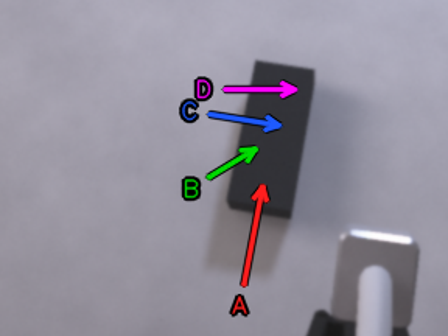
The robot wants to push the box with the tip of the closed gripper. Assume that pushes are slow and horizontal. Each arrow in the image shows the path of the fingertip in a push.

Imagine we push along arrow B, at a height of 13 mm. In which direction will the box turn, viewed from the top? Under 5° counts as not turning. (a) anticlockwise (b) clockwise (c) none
a
